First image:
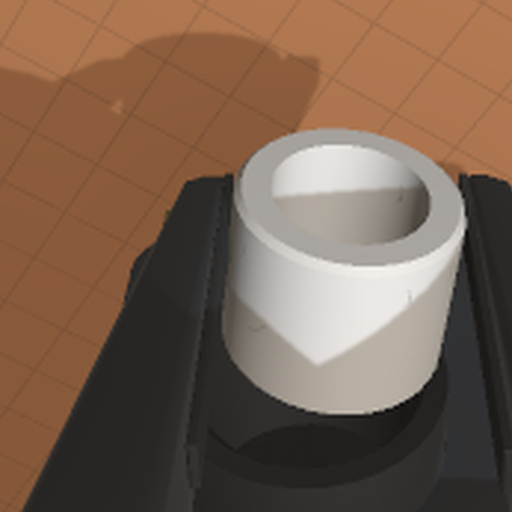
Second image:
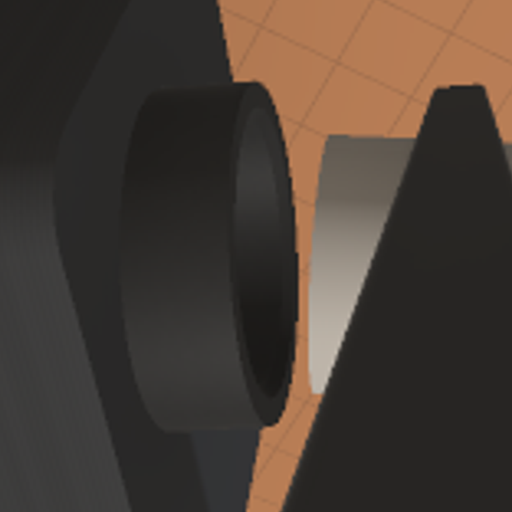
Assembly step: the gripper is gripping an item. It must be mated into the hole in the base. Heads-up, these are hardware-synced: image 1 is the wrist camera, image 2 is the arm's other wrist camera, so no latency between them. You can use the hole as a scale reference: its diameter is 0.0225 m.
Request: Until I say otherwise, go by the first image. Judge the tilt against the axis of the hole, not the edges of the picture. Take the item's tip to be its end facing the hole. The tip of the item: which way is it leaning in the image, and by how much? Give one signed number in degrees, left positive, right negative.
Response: 7.3°
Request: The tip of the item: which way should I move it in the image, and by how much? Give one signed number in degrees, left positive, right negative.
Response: -7.3°
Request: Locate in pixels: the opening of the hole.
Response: [304, 370]
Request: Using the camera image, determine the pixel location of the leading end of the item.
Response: [330, 328]
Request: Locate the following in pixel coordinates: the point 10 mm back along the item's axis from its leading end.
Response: [342, 251]
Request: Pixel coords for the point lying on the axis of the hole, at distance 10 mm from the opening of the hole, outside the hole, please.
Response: [301, 294]
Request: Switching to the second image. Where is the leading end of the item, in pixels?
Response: [323, 261]
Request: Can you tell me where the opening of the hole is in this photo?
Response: [267, 249]
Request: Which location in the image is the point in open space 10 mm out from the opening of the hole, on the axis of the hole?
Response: [383, 242]
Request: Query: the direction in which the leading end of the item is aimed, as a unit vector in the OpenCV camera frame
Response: [-1.00, -0.04, 0.06]
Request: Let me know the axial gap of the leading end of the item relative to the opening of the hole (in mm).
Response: 4
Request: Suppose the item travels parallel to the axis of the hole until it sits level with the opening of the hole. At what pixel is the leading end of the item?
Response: [274, 264]
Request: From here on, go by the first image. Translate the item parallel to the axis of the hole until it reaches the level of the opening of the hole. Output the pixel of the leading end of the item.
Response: [331, 360]
